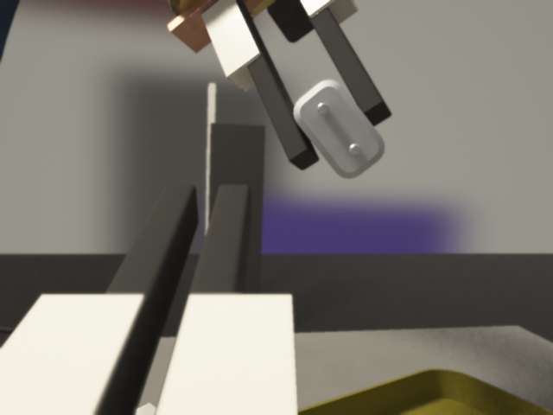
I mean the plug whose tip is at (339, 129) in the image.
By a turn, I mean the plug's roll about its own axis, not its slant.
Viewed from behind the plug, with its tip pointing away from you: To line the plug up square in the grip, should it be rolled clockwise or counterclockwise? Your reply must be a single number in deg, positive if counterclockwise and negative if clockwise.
6
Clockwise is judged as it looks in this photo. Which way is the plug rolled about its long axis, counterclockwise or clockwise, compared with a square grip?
Counterclockwise
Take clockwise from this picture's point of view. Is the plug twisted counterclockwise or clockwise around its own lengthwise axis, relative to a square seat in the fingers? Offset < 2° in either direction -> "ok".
Counterclockwise
